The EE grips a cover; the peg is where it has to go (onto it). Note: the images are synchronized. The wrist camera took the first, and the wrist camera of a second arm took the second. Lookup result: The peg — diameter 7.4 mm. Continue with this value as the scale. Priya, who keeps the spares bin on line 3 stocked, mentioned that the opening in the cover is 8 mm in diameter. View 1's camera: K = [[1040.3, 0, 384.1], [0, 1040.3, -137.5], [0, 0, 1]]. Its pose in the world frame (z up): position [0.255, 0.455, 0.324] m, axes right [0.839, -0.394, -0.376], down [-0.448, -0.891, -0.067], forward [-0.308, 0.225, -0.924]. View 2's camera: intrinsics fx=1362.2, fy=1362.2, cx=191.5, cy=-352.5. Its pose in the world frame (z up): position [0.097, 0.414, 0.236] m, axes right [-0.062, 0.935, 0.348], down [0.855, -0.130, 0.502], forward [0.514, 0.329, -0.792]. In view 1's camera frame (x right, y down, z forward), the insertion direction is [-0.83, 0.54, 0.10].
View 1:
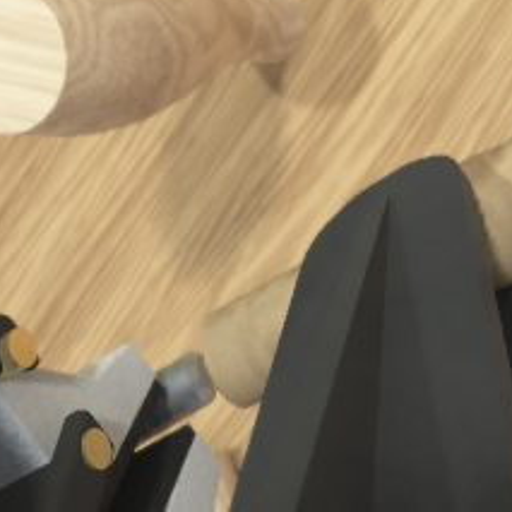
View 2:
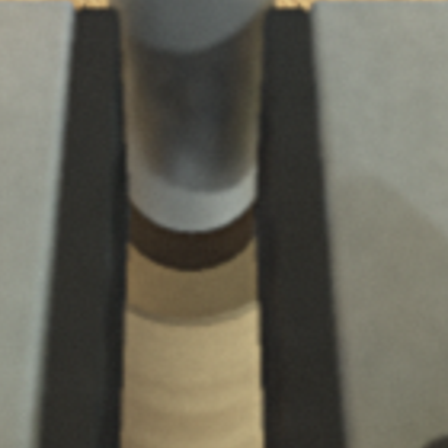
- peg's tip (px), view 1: [207, 372]
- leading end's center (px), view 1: [231, 358]
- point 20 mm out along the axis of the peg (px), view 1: [325, 301]
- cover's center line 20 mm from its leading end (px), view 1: [347, 297]
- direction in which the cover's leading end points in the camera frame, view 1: [-0.82, 0.53, 0.23]
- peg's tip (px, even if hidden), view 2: [192, 169]
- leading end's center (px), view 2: [190, 201]
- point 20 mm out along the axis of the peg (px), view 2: [192, 315]
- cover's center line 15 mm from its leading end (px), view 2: [192, 340]
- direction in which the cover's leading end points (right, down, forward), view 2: [-0.01, -0.80, -0.59]
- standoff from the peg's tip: 4.0 mm
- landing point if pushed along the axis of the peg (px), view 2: [190, 167]
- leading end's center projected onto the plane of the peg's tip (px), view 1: [208, 372]
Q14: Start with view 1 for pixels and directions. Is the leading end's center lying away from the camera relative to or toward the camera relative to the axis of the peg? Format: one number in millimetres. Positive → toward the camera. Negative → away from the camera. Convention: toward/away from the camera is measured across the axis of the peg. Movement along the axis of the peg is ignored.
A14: -0.1
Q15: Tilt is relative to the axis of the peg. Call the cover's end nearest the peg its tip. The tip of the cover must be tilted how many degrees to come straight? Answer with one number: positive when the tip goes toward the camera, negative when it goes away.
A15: +7°
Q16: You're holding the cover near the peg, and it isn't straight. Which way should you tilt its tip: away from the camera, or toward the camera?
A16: toward
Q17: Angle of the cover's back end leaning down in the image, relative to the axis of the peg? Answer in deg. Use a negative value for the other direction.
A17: +3
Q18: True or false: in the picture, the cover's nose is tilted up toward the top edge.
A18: True
